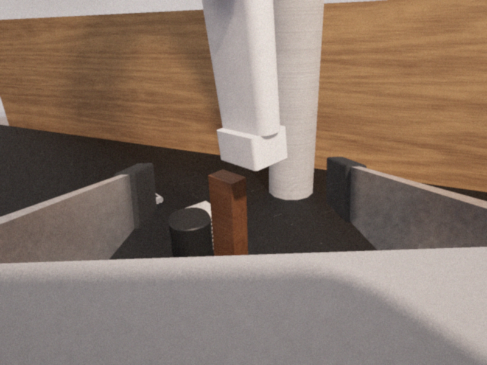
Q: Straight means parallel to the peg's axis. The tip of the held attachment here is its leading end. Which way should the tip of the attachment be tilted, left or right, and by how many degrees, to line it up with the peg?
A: Left, 5 degrees
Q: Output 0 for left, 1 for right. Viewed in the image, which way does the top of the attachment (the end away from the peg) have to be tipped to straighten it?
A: 1
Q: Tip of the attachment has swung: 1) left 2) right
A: 2
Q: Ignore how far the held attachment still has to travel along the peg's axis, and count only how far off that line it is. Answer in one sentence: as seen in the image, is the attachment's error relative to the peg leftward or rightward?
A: Its error is rightward.
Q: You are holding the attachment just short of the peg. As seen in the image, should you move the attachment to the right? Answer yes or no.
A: No
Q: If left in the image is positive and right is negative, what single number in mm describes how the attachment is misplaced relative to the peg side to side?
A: -11.0 mm
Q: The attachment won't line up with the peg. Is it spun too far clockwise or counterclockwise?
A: It's spun 8° too far clockwise.
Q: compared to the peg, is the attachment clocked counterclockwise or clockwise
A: clockwise
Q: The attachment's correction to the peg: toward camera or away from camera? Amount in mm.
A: Away from camera, 11.2 mm.
